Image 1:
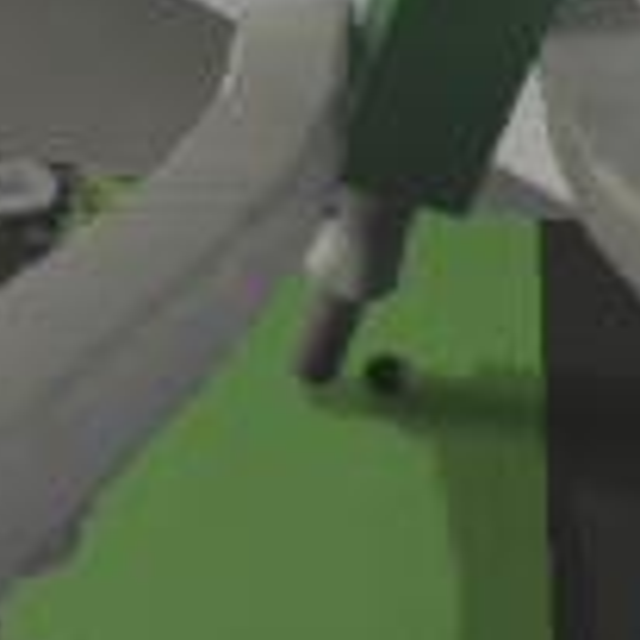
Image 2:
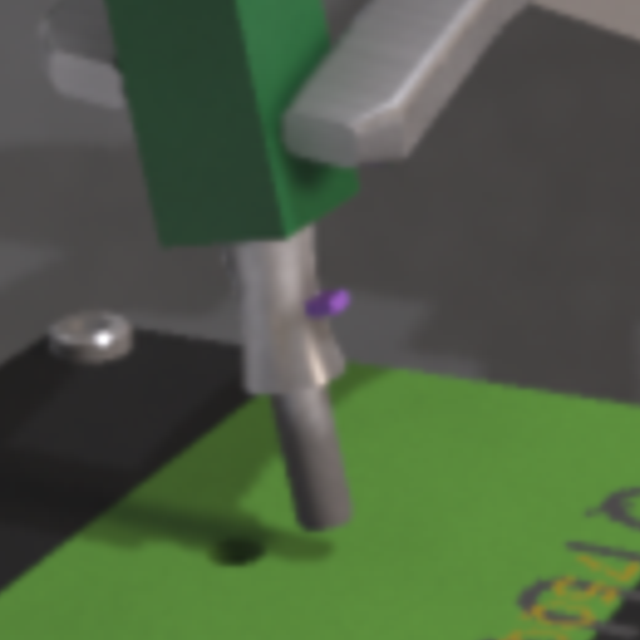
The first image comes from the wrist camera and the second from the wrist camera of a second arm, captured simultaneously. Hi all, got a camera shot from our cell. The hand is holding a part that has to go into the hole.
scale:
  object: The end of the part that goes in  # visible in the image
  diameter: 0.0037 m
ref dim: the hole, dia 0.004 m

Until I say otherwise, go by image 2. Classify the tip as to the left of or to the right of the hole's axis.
right
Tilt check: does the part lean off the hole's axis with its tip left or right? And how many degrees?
right, 9°
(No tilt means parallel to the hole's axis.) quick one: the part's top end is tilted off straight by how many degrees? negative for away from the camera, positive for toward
-5°
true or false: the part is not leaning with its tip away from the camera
true
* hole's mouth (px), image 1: [389, 375]
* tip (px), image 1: [313, 365]
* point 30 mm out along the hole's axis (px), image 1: [444, 38]
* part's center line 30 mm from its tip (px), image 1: [444, 36]
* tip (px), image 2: [325, 520]
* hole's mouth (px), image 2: [235, 552]
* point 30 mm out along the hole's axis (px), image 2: [210, 113]
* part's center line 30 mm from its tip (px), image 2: [230, 73]
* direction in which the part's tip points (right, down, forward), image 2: [0.20, 0.94, 0.28]
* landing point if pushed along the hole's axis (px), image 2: [327, 553]
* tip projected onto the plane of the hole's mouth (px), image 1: [309, 390]
